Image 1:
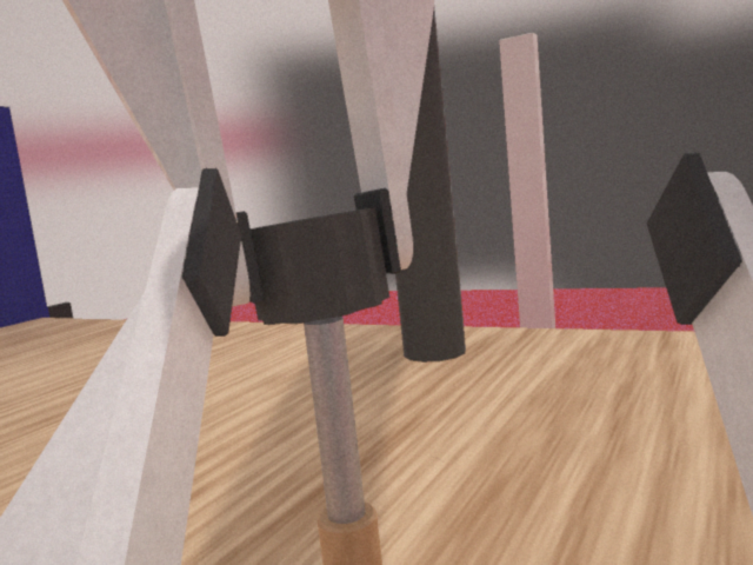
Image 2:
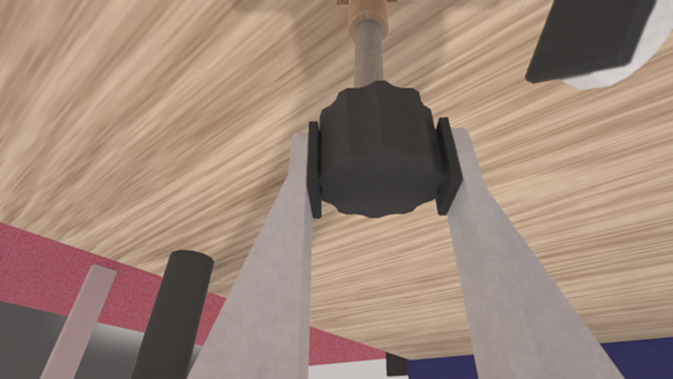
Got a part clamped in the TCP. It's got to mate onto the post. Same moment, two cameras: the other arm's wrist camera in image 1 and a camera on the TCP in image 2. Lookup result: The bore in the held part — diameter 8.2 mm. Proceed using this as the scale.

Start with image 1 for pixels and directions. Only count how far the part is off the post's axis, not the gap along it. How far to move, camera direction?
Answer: 4.5 mm away from the camera.
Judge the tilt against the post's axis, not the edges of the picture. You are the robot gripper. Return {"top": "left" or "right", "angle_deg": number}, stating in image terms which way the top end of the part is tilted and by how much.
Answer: {"top": "left", "angle_deg": 3}
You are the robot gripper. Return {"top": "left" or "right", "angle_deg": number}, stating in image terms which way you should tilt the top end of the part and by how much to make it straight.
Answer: {"top": "right", "angle_deg": 3}
